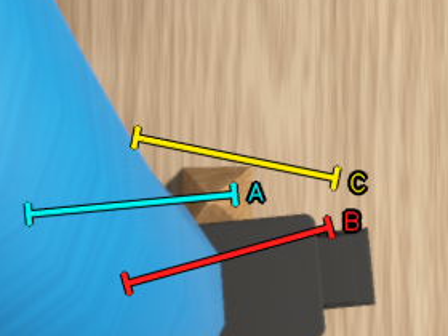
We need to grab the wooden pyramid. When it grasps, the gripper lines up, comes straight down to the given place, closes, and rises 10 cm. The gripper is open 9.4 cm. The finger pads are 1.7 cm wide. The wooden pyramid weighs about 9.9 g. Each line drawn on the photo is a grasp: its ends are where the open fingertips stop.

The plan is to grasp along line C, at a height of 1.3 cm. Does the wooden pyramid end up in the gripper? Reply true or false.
false
